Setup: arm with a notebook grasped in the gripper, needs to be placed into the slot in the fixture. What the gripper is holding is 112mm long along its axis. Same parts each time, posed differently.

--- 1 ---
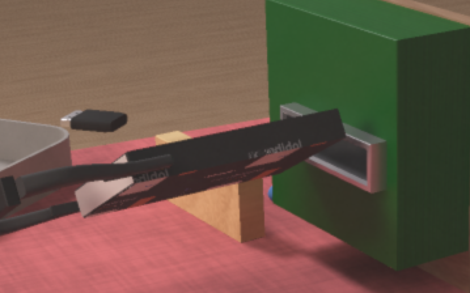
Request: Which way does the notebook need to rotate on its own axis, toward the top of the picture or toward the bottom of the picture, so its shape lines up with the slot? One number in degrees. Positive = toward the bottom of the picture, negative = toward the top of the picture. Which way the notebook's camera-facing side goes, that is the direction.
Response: 30
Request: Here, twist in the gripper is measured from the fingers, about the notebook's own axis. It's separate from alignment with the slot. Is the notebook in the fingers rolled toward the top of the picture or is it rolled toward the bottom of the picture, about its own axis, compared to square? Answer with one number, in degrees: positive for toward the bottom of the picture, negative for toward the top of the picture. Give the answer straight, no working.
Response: -1
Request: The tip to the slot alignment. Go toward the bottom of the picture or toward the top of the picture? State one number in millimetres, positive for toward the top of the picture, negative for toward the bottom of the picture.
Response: -4.3
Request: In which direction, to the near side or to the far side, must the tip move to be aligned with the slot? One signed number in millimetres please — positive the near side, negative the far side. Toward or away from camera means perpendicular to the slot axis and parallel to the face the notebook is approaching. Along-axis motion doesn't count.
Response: -1.8

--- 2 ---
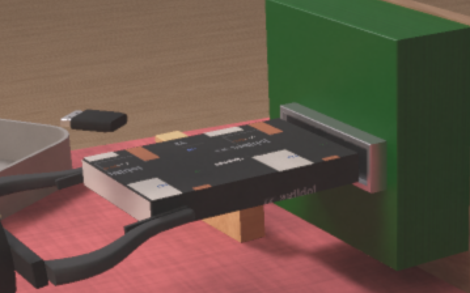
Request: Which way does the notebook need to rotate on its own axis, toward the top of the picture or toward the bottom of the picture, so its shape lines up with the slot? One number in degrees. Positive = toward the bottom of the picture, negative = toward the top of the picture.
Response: 0
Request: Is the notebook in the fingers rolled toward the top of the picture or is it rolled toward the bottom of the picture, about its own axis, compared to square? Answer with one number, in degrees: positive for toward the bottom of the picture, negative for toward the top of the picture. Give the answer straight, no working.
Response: 0
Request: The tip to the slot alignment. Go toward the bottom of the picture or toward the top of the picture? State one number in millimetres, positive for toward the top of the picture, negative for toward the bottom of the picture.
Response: -0.2
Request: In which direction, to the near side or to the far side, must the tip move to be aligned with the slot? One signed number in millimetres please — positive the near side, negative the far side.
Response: -0.4

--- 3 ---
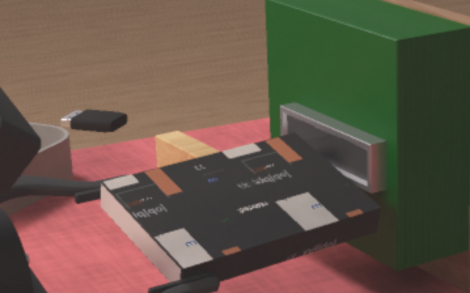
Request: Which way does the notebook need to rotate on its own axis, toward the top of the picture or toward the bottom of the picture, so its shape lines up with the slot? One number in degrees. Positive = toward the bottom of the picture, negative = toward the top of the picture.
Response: -17
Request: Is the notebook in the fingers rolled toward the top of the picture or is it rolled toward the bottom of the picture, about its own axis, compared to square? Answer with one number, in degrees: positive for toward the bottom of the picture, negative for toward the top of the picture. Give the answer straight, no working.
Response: 0
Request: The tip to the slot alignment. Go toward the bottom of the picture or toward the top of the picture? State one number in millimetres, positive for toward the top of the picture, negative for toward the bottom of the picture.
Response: 17.5
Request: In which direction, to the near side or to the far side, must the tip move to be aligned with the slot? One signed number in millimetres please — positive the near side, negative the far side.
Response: -8.8

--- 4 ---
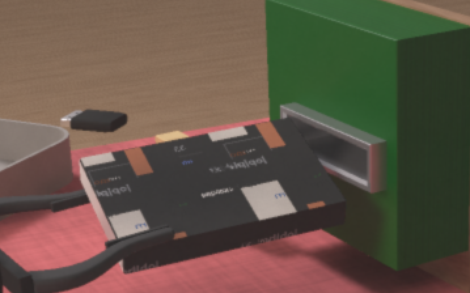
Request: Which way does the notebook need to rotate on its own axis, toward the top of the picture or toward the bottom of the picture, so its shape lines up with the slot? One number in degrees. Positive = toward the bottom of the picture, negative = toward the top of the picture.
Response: -18
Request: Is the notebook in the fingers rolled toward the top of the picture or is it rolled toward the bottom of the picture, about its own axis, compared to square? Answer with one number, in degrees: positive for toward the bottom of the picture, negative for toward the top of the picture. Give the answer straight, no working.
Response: 18
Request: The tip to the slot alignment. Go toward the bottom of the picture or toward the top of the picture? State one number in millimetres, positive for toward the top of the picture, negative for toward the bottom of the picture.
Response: 9.7
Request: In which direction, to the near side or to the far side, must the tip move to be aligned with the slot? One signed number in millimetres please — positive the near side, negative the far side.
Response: -0.3

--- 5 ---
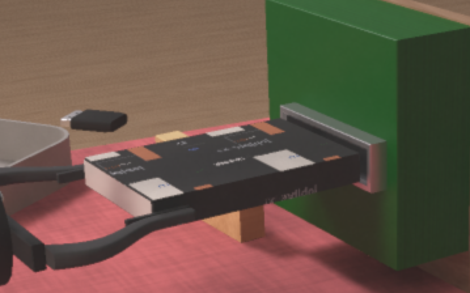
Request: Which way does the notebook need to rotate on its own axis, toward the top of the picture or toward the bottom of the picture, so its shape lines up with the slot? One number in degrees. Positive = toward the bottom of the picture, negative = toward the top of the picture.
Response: 0
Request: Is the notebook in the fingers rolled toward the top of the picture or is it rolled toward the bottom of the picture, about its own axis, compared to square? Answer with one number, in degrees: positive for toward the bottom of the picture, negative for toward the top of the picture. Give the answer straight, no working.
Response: 0
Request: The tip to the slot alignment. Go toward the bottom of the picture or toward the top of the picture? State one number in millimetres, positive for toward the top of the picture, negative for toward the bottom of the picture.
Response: 0.0
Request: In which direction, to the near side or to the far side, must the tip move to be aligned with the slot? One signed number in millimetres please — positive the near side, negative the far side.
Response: 0.0

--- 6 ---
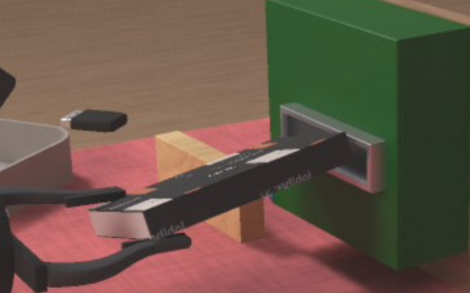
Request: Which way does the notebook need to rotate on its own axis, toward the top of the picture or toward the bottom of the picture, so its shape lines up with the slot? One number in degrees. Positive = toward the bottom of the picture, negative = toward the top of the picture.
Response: 17
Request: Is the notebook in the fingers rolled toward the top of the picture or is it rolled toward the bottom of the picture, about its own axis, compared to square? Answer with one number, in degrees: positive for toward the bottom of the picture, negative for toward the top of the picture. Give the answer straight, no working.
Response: -19
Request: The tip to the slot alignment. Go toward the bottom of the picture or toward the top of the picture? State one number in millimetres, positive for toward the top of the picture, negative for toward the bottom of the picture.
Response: -0.7
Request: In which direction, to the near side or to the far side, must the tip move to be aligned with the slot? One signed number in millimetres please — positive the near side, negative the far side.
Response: 5.0

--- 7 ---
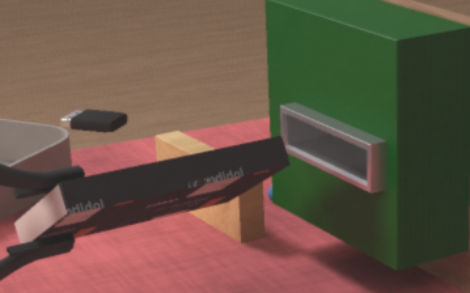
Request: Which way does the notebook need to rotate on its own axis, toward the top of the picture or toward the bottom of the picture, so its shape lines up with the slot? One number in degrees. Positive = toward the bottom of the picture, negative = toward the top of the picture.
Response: 31
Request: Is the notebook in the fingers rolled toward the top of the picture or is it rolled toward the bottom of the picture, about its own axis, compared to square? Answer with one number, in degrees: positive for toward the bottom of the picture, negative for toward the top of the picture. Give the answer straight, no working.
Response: 32
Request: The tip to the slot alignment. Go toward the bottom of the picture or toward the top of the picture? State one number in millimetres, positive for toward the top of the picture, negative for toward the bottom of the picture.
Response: 3.5
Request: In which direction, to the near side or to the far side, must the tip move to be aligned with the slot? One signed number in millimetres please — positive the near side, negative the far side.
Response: 2.2
